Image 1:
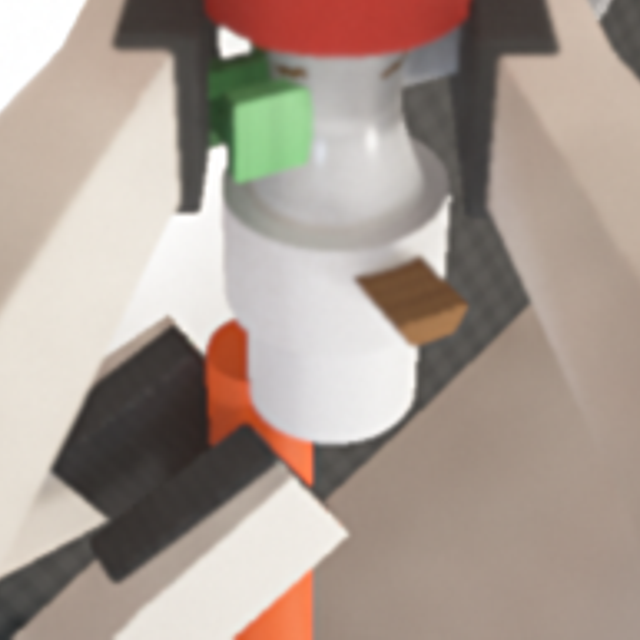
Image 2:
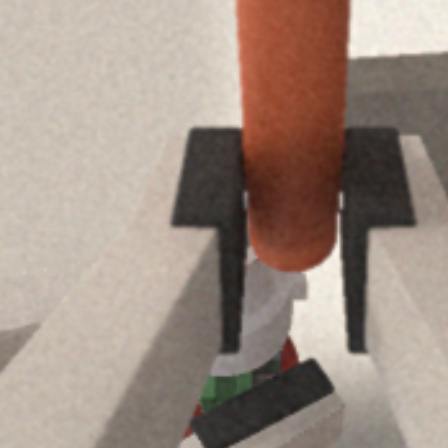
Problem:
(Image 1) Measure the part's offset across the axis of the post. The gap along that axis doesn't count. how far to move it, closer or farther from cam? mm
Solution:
farther, 8.5 mm
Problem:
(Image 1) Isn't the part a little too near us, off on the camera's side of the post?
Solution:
Yes
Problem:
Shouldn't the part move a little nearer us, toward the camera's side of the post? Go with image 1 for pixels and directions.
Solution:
No
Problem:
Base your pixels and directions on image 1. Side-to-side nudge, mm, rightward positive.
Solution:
-8.0 mm
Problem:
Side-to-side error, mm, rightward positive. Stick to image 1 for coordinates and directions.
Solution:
8.0 mm
